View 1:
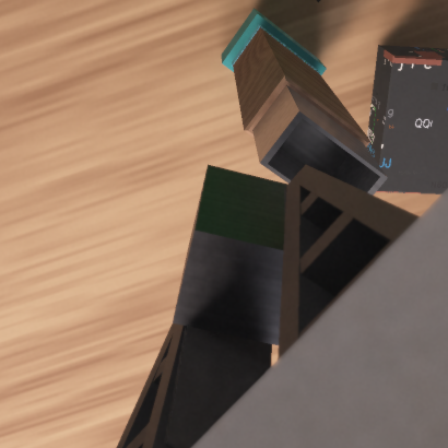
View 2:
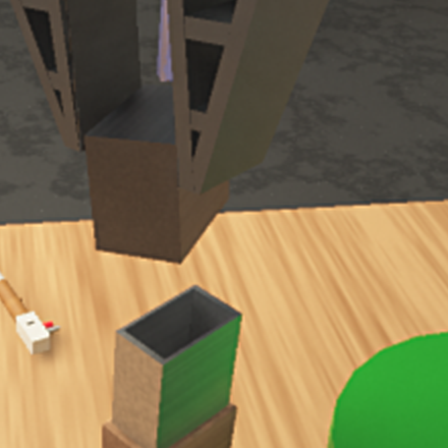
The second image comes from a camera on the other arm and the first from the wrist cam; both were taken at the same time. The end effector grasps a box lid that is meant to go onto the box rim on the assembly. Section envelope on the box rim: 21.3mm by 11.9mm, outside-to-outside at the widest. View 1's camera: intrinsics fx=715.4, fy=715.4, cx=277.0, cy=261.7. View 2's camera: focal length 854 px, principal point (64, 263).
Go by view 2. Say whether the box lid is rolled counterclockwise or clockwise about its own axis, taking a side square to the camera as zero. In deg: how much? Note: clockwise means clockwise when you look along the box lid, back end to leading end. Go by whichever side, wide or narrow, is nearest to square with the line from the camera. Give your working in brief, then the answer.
Across its leading end, its midline runs from (124, 219) to (206, 230)
Square to the camera, that would run from (120, 227) to (209, 222)
So it's rolled about 23° clockwise
So: clockwise, 23 deg

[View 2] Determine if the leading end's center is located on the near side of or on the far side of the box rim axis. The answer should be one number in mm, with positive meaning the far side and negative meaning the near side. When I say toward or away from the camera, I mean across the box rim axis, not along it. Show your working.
View 2: leading end at (164, 225), box rim at (179, 322)
View 1: leading end at (271, 224), box rim at (324, 170)
Let g be the gap along the axis, d the offset away from view 2's camera, and s the offset to the right in view 2
s ≈ -4.3 mm
In view 2 it looks 17.5 mm out along the axis: 0.77 g + 0.64 d + 0.01 s = 17.5
In view 1 it looks -12.0 mm across the axis (right is positive): -0.92 d + 0.38 s = -12.0
Solving: g = 13.4 mm, d = 11.3 mm
So: 11.3

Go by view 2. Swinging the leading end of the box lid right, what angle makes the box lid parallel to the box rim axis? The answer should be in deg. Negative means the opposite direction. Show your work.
Leading end at (164, 225)
20 mm back along its center line: (159, 122)
If it were straight, that would be at (172, 127)
The difference has a component of 13.1 px left
At about 5.86 px/mm, that's 13.1 / 5.86 = 2.2 mm
Its back end leans asin(2.2 / 20) = 6° that way, so its leading end points right
So: -6

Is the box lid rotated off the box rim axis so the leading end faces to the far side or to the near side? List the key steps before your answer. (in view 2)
If it were straight, the box lid would be seen about 56° from end-on
It's seen about 62° from end-on
Its back end leans 62 - 56 = 6° to the far side, so its leading end points to the near side
So: near side

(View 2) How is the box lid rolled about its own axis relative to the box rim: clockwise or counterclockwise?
counterclockwise

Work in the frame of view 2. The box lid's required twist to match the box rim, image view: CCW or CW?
CW

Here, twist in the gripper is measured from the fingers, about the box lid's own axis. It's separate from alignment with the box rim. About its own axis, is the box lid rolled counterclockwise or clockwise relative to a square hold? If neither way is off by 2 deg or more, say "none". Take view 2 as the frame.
counterclockwise
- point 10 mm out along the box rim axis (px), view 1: (333, 188)
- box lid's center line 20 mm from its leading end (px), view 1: (270, 290)
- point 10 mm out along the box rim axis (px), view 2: (184, 278)
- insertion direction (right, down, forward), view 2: [0.01, 0.80, 0.59]
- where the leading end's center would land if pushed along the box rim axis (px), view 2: (160, 283)
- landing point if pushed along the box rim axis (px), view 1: (266, 197)
